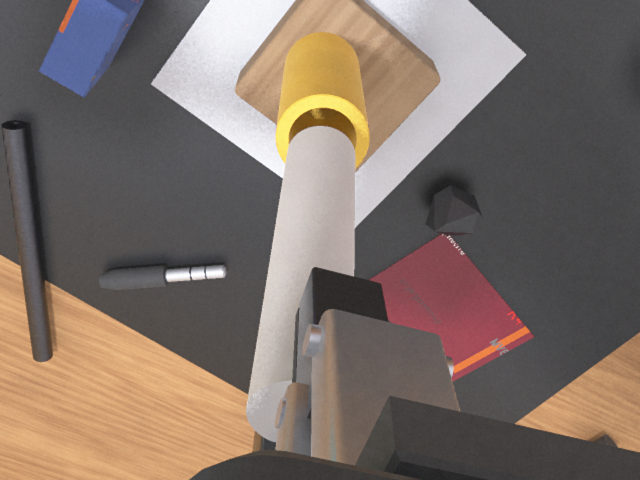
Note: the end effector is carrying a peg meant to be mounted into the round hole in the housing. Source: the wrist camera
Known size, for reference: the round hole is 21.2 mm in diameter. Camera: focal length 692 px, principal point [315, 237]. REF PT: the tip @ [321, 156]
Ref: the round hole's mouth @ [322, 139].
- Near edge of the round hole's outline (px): [322, 107]
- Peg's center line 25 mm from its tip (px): [317, 205]
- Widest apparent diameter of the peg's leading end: 68 px
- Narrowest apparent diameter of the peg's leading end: 58 px
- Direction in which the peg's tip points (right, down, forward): [0.05, -0.62, 0.79]
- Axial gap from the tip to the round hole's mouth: 11.3 mm
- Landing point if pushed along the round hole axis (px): [321, 140]
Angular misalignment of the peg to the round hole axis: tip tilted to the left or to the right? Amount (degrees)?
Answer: 3 degrees right
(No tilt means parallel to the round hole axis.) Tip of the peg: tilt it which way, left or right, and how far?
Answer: 3° to the left
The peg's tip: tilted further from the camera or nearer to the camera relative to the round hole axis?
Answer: Nearer
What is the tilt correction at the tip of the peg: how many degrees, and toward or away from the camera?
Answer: 6° away from the camera
